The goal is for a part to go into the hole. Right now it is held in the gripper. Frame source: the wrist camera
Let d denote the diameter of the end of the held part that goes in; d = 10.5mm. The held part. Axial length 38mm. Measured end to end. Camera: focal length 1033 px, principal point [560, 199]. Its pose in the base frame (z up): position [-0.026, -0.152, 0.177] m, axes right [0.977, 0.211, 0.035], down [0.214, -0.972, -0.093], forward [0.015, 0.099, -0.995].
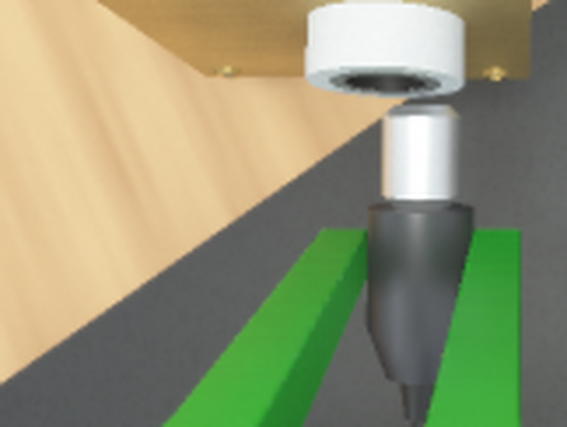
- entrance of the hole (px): [385, 82]
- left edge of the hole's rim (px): [344, 81]
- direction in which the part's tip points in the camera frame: [0.02, -0.99, -0.10]
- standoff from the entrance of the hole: 2.3 mm
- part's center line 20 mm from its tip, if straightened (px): [420, 252]
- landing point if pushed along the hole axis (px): [422, 87]
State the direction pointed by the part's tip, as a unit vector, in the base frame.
[-0.19, 0.96, 0.19]
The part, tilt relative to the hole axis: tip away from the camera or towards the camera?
towards
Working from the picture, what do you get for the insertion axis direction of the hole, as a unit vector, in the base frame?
[-0.21, 0.98, 0.00]
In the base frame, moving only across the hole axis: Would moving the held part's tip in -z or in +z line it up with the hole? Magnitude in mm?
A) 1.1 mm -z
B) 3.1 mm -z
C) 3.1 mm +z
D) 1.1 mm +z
C
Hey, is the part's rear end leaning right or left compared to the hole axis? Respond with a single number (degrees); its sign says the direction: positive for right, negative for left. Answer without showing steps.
1
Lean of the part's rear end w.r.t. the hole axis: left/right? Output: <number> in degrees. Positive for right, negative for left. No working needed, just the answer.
1
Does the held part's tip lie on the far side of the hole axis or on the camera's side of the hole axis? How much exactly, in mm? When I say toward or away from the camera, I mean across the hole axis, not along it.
Can't tell exactly from this view: probably between 1.0 mm to the camera's side and 9.0 mm to the far side. A closer look or another angle would help.
